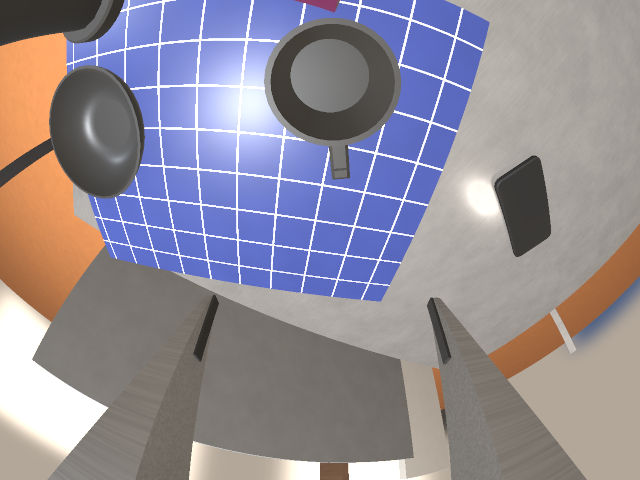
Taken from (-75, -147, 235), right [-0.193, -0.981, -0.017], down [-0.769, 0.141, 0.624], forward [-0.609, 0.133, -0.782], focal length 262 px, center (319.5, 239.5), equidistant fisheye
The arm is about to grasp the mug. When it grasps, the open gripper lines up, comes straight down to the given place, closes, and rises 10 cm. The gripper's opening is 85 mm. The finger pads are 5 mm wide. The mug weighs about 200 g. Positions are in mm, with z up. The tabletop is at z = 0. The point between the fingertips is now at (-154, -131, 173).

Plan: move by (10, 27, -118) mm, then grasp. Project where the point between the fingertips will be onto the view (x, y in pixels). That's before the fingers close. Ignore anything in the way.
(286, 167)

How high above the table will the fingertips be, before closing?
55 mm

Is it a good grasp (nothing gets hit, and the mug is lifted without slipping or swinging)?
No.

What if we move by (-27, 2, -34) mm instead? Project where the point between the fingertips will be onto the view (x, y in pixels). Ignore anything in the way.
(329, 284)

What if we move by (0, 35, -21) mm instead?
(249, 274)

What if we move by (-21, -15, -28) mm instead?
(360, 281)

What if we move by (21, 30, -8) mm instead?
(236, 258)

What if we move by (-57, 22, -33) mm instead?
(306, 319)

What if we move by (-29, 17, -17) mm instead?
(301, 315)

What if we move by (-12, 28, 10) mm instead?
(261, 344)

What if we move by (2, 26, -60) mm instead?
(277, 220)
